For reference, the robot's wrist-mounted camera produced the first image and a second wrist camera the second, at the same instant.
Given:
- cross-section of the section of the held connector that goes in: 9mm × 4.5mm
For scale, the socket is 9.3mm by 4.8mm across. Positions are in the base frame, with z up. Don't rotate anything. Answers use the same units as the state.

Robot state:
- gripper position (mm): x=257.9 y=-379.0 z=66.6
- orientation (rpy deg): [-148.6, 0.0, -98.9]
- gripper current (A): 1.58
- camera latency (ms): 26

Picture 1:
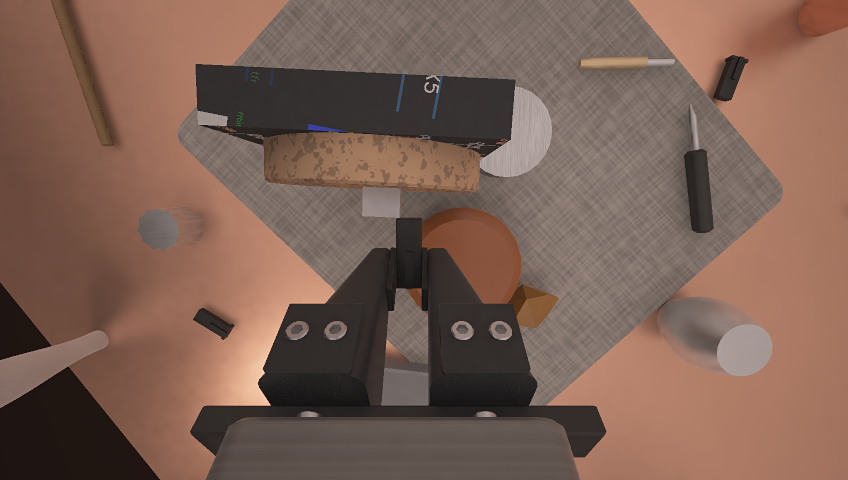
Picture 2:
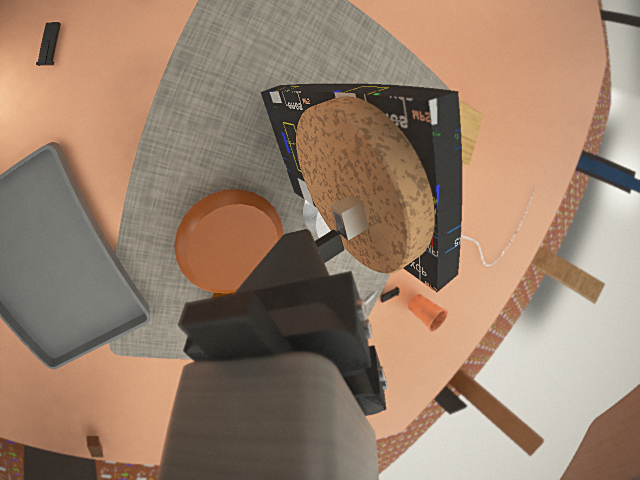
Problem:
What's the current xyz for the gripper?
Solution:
x=257.9 y=-379.0 z=66.6
